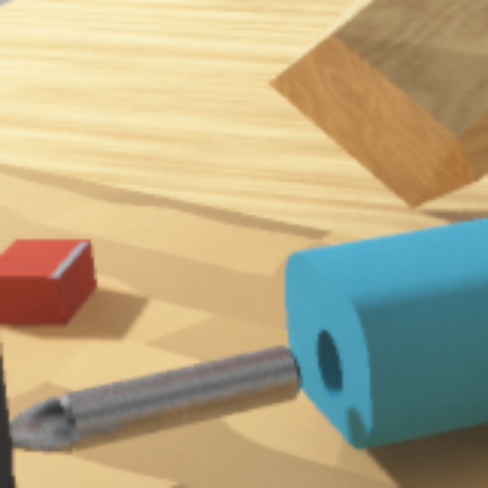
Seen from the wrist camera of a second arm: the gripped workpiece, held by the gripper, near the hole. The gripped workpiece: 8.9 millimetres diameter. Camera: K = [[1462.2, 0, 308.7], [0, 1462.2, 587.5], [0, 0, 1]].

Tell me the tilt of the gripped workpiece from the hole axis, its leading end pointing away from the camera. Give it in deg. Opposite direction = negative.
3

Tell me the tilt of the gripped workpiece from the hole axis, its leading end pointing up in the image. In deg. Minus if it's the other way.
2

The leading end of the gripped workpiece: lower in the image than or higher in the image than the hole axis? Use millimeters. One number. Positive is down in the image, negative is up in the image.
-0.1

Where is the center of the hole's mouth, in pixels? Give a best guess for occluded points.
(329, 364)

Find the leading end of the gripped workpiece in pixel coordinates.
(292, 371)

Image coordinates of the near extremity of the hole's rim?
(340, 362)

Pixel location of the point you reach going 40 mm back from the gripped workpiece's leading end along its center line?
(47, 427)

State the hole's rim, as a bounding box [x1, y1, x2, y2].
[317, 329, 342, 399]

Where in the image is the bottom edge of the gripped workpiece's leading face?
(297, 393)

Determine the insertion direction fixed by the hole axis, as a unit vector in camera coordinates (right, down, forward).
[0.94, -0.23, 0.27]

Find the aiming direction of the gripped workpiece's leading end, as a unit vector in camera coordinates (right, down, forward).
[0.91, -0.26, 0.31]

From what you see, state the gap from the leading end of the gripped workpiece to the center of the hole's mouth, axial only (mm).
6.3 mm

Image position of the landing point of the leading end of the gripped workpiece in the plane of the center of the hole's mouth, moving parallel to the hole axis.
(329, 364)
